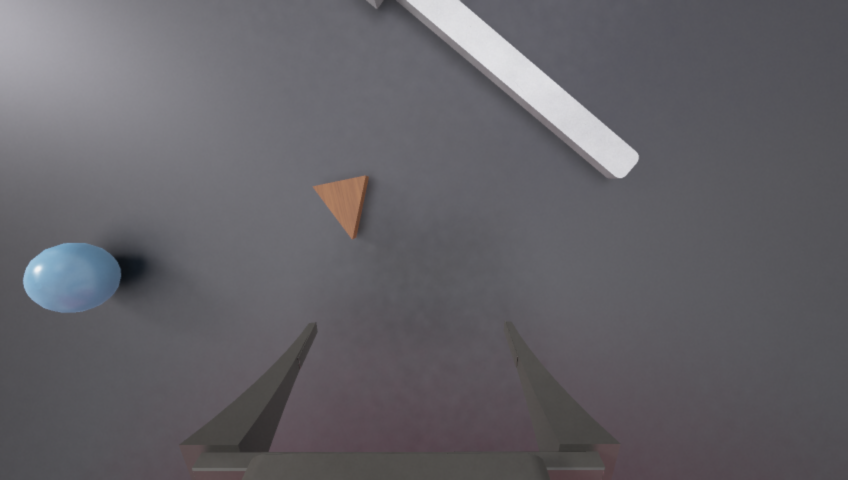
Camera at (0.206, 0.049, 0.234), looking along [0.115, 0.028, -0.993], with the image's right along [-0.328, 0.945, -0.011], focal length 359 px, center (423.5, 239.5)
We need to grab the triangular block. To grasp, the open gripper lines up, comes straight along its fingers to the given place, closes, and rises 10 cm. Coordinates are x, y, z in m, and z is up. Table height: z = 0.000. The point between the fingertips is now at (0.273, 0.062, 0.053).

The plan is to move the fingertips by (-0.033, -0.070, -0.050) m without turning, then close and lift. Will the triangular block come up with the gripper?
Yes
